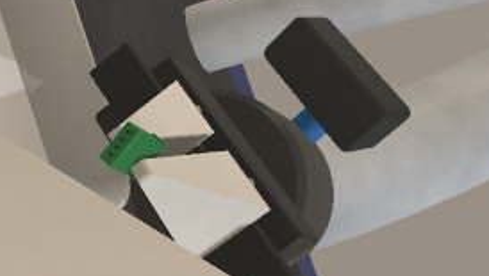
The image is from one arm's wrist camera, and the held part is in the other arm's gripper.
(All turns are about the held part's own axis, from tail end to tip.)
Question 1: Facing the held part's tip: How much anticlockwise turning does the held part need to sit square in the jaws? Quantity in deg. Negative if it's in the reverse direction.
-15
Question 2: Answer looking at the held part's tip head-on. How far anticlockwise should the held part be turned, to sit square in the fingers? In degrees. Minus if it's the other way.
-15
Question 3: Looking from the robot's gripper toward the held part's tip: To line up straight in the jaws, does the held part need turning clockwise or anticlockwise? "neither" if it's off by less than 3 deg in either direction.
anticlockwise
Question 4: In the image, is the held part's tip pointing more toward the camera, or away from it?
toward
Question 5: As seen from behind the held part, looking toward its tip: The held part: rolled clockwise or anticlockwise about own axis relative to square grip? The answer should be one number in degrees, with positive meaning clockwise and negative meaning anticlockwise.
15
